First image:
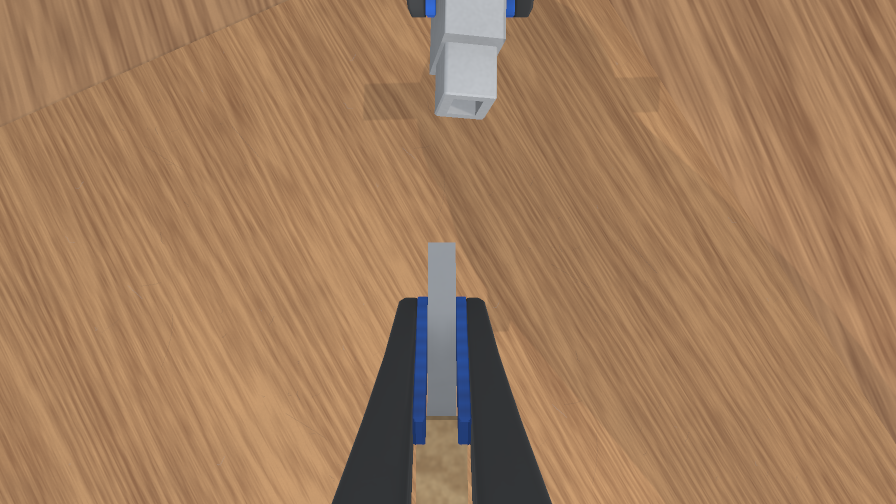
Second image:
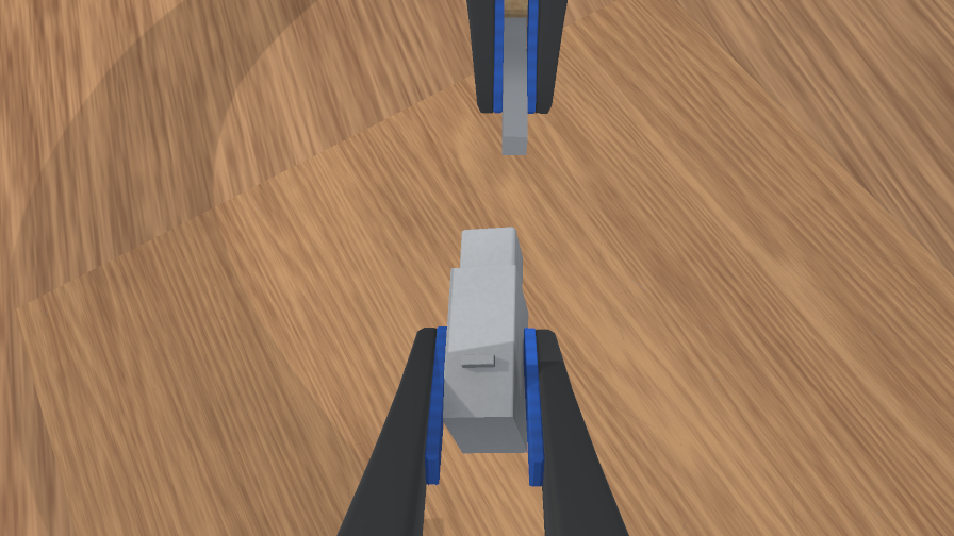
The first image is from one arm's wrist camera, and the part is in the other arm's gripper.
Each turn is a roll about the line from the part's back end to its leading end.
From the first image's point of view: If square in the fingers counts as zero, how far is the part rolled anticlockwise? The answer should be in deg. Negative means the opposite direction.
-9.6
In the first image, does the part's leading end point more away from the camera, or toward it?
Toward
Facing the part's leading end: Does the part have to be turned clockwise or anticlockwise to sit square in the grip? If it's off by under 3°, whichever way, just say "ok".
Anticlockwise
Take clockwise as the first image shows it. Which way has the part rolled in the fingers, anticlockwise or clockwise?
Clockwise
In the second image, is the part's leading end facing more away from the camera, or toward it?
Away
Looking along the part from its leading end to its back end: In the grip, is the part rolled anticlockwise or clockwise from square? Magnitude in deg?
Clockwise, 9.6°
